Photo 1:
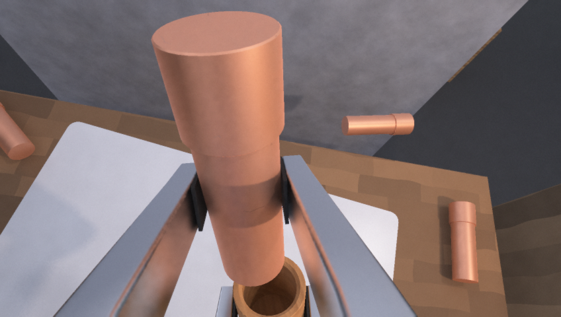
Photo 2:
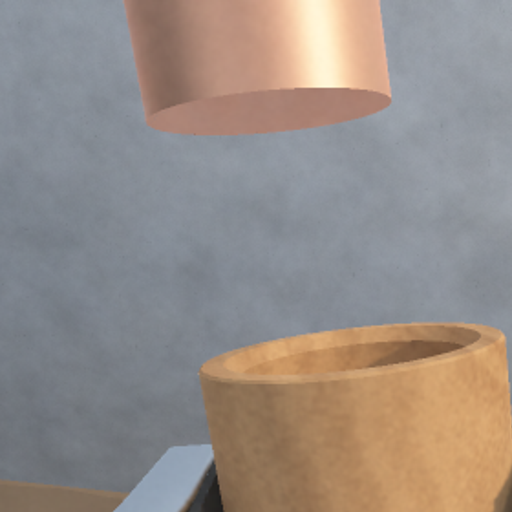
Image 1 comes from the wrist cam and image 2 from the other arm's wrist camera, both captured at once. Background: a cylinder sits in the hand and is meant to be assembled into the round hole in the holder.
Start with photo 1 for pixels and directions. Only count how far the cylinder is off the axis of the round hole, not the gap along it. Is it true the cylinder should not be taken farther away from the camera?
Yes
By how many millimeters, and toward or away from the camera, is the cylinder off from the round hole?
2 mm away from the camera.
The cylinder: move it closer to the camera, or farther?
Closer
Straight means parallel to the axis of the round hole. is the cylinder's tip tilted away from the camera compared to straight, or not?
no
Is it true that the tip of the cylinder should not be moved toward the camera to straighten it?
Yes
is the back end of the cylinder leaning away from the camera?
yes
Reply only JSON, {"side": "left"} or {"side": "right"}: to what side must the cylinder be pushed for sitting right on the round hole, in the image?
{"side": "right"}
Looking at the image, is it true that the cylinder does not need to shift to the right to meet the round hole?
No
